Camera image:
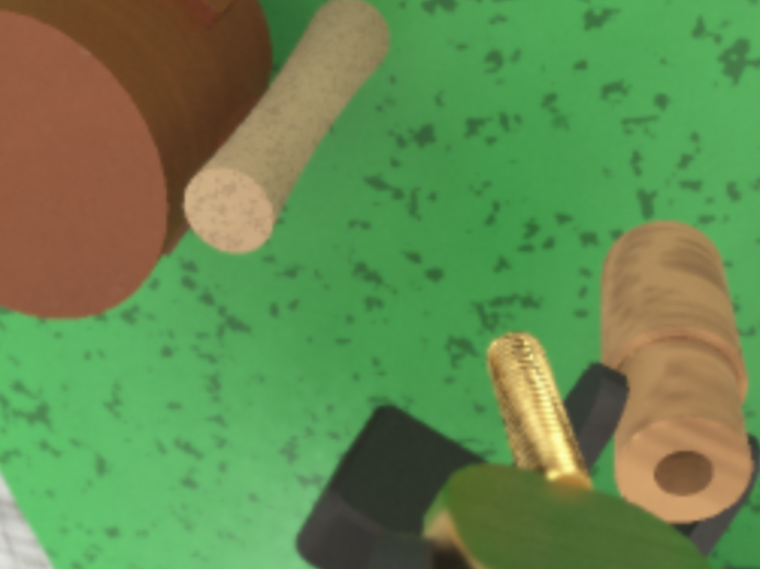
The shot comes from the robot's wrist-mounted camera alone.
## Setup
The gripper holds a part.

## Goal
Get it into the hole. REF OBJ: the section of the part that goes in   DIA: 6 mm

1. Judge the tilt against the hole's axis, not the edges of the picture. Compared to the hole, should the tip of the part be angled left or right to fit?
Right.
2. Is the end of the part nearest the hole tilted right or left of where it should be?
left
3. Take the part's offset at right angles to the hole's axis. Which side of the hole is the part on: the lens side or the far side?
the lens side
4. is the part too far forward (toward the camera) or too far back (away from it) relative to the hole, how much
too far forward, 20.3 mm
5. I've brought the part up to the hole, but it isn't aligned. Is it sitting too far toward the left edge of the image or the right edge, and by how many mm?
The left edge, 18.3 mm
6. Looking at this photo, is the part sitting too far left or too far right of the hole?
It's sitting too far left.
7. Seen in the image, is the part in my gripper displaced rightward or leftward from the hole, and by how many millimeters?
Leftward, 18.3 mm
